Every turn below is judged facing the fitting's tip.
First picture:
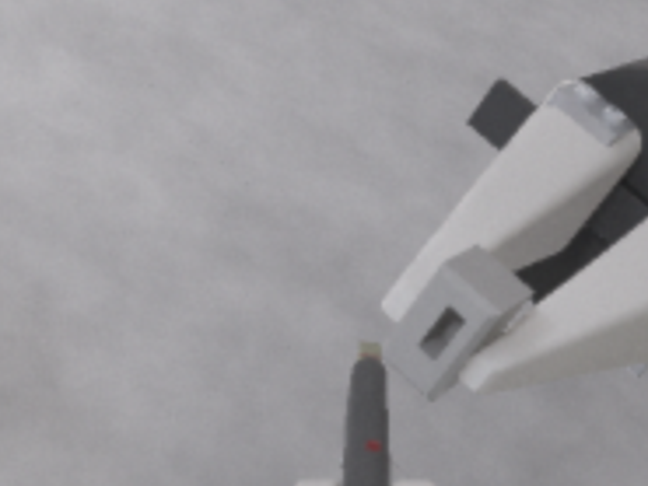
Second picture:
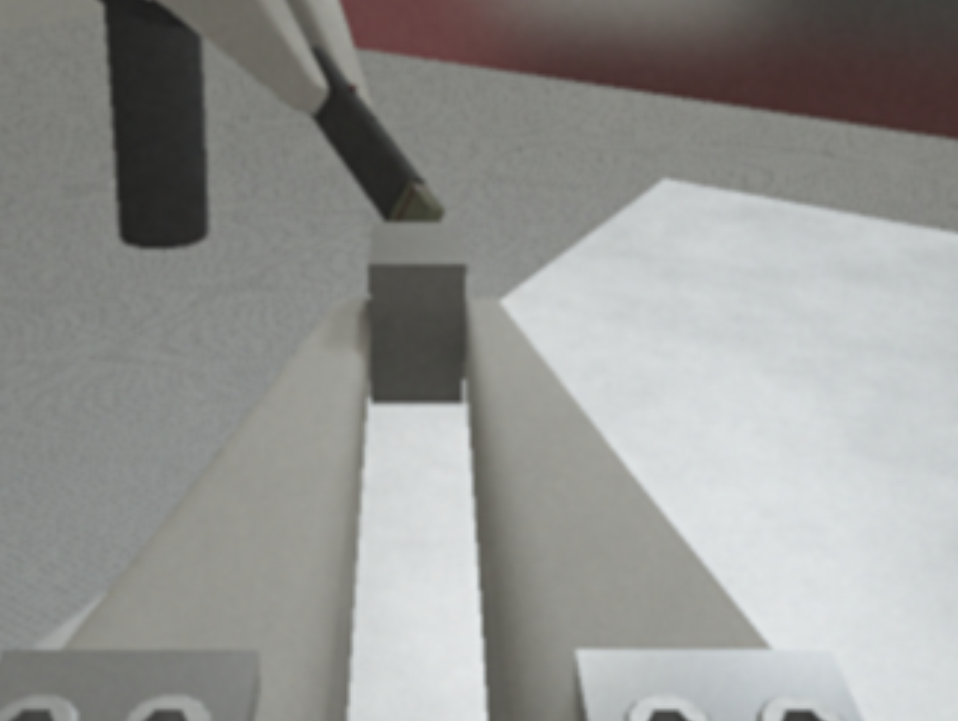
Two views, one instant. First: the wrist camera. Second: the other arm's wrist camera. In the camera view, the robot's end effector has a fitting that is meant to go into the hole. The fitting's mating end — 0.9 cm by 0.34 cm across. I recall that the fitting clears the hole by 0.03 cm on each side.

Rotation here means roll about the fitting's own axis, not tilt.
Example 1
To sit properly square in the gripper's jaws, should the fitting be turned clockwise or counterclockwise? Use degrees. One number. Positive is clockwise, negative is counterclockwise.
8
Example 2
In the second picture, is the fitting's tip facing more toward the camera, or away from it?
toward
